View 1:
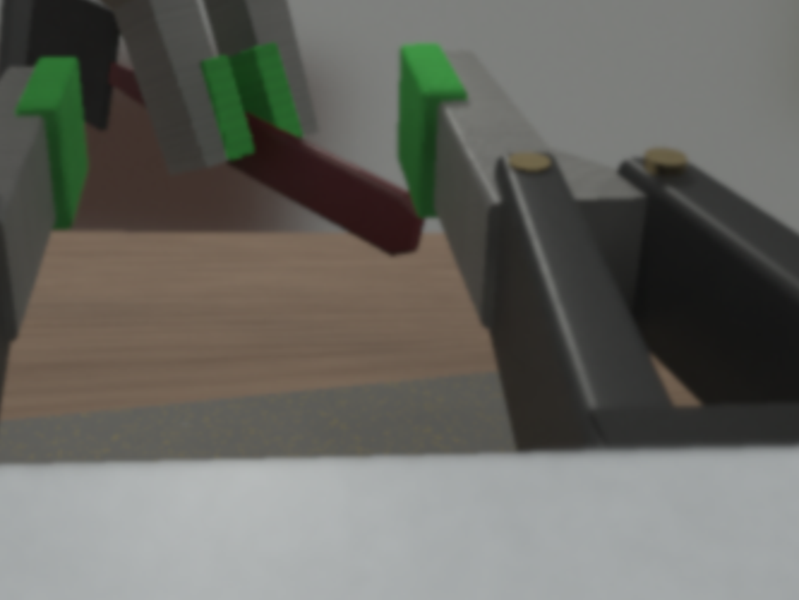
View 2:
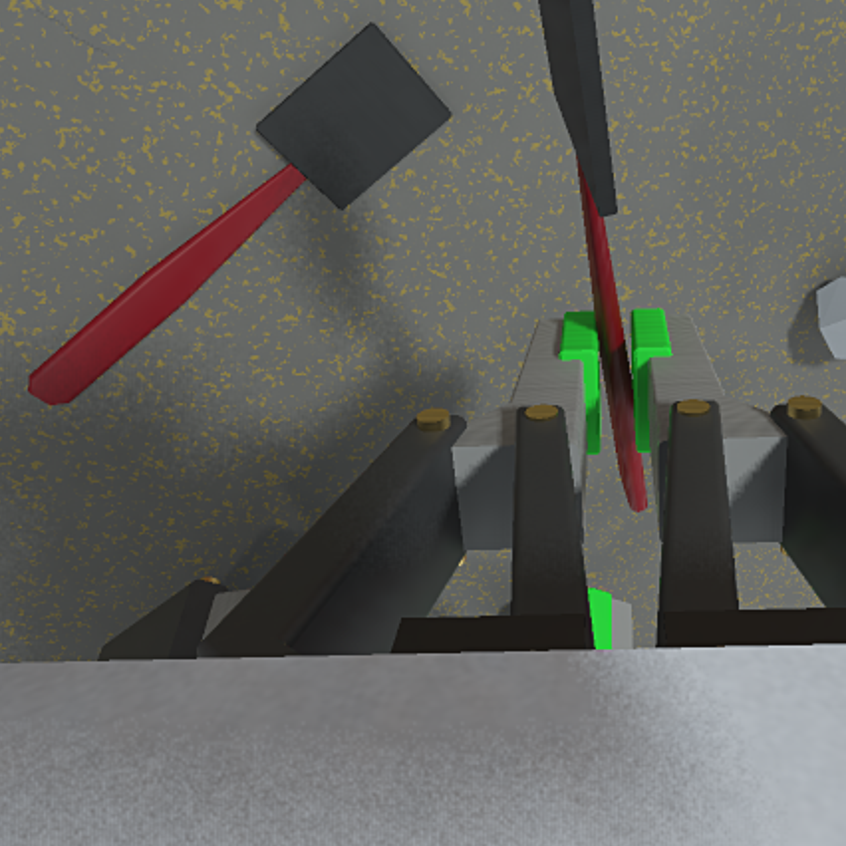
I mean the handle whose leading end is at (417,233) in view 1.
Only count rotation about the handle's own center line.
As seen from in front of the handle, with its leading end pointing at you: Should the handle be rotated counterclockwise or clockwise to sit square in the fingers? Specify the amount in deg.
13° counterclockwise
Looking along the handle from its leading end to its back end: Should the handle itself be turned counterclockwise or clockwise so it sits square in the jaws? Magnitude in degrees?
13° counterclockwise
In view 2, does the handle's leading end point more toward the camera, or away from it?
away
